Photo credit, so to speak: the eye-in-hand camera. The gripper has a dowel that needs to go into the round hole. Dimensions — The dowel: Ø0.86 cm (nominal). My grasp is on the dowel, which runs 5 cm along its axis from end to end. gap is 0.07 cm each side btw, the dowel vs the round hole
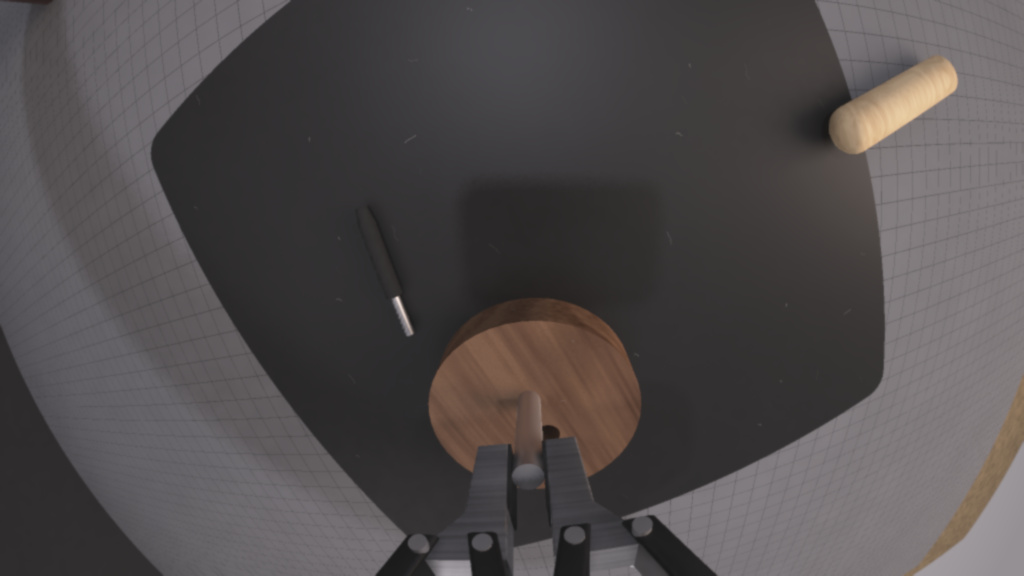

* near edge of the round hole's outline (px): (547, 425)
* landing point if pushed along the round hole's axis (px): (529, 399)

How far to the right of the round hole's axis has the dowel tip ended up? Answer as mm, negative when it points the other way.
-7.0

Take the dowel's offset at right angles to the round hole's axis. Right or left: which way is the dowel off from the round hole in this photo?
It's off to the left.
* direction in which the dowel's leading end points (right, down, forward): [0.04, -0.15, 0.99]
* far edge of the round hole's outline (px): (547, 443)
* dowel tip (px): (529, 400)

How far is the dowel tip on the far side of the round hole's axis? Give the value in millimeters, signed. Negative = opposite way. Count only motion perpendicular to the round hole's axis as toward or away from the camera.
-17.9

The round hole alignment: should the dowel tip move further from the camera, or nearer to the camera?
further
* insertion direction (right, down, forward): [0.05, -0.35, 0.94]
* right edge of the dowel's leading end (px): (540, 400)
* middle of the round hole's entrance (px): (547, 434)

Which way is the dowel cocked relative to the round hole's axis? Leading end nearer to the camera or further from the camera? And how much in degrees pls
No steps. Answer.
12° further

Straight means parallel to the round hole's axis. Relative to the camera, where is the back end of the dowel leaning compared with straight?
Toward the camera
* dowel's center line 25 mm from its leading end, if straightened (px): (528, 445)
